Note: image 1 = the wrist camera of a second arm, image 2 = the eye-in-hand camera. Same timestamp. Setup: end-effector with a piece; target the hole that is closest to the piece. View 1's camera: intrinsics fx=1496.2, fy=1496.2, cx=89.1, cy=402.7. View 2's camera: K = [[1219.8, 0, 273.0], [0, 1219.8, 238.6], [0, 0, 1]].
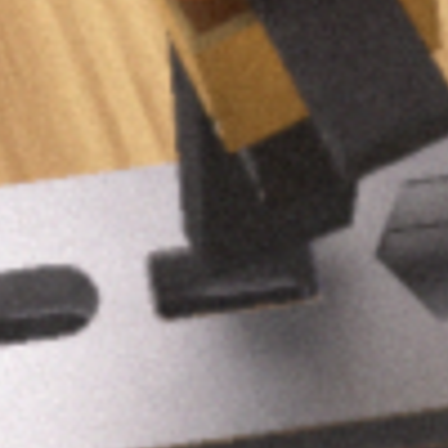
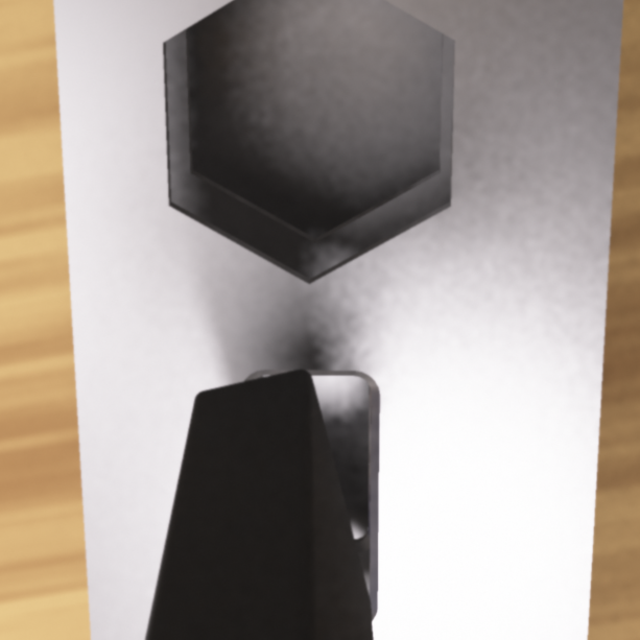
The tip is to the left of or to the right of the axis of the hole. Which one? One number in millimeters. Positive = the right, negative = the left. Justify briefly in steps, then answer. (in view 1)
Tip at [267, 228], hole at [234, 275]
Gap along the axis ≈ 11.5 mm
Pushed straight in, it lands at [264, 260]
Its miss has a component of 28.9 px to the right
Scale that way ≈ 5.53 px/mm
Offset = 28.9 / 5.53 = 5.2 mm
=> 5.2
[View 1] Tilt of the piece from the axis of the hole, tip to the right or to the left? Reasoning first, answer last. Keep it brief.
Tip at [267, 228]
10 mm back along its center line: [268, 199]
If it were straight, that would be at [270, 197]
The difference has a component of 1.8 px to the left
At about 5.95 px/mm, that's 1.8 / 5.95 = 0.3 mm
Its back end leans asin(0.3 / 10) = 2° that way, so its tip points to the right
=> Right
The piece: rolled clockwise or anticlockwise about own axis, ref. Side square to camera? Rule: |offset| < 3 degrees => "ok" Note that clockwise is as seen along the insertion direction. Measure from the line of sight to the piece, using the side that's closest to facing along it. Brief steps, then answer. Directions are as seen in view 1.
Across its tip, its midline runs from [196, 255] to [337, 201]
Square to the camera, that would run from [191, 226] to [344, 229]
So it's rolled about 25° anticlockwise
=> Anticlockwise
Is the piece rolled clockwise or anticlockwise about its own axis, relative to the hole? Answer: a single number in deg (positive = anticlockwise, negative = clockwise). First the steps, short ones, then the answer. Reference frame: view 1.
Across its tip, its midline runs from [196, 255] to [337, 201]
Matched to the hole, that would run from [192, 240] to [342, 215]
So it's rolled about 13° anticlockwise
=> 13
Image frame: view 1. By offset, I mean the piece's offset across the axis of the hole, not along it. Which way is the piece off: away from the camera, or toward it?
away
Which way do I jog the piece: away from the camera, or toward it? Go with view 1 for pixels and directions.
toward
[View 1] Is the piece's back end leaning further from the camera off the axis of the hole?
No
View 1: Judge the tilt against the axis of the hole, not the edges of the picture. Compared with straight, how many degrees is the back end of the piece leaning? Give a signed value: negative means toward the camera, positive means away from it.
-3°
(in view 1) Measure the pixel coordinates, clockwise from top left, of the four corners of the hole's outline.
[148, 255], [307, 233], [321, 296], [159, 319]
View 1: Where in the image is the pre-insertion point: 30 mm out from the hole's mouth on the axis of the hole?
[239, 185]
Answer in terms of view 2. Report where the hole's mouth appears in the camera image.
[310, 502]
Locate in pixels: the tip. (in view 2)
[284, 501]
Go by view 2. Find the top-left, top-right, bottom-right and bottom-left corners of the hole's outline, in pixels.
[248, 378], [371, 379], [369, 621], [253, 618]
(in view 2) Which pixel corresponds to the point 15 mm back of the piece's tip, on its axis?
[282, 584]
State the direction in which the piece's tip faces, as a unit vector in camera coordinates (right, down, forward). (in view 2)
[0.02, -0.29, 0.96]
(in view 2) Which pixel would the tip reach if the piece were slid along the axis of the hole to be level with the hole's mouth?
[290, 453]
